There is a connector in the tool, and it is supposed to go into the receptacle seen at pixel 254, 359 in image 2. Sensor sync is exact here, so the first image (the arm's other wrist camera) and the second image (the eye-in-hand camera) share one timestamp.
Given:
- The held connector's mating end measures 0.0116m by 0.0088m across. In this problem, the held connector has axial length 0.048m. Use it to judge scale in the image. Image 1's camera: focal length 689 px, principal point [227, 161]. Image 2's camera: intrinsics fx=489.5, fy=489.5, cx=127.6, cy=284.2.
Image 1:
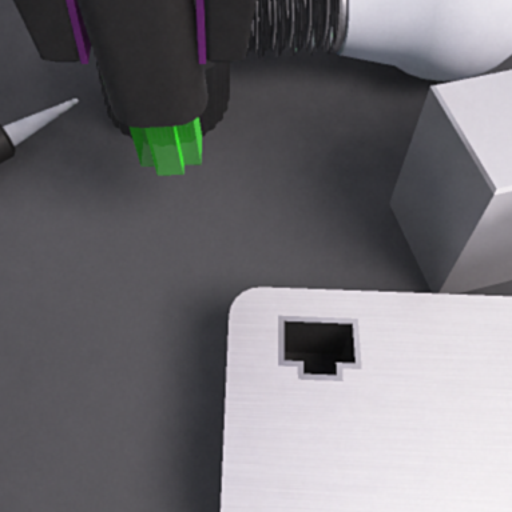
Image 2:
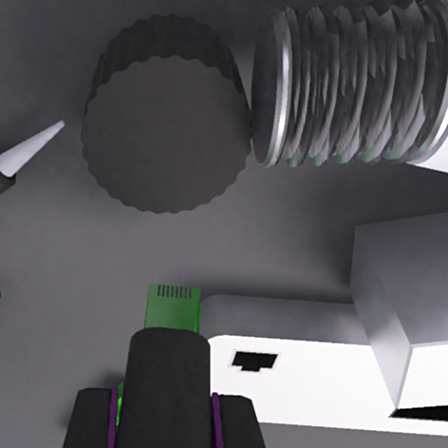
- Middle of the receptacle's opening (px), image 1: [319, 341]
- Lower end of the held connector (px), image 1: [172, 152]
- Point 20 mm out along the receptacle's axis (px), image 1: [333, 291]
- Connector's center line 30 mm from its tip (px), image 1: [146, 40]
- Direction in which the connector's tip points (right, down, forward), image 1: [0.07, 0.59, 0.81]
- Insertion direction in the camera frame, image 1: [0.00, 0.59, 0.81]
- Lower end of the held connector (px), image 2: [173, 294]
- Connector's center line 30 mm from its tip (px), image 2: [165, 408]
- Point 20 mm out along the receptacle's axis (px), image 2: [264, 421]
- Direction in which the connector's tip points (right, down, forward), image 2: [0.12, -0.70, 0.70]
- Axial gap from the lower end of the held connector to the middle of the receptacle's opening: 8.8 mm
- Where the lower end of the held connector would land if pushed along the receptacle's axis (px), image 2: [173, 268]
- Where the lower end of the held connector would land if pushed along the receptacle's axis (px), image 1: [174, 178]

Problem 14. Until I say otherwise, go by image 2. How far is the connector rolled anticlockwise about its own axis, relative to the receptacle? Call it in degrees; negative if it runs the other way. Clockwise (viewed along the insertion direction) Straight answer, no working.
2

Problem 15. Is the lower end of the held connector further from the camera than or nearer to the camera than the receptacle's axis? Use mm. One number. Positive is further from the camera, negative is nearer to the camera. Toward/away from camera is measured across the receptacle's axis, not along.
-39.9

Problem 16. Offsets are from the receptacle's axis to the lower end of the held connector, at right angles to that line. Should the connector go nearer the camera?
No

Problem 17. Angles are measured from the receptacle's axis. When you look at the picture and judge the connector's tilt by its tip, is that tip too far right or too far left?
The tip is too far right.

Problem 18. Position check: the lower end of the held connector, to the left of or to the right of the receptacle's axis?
Left
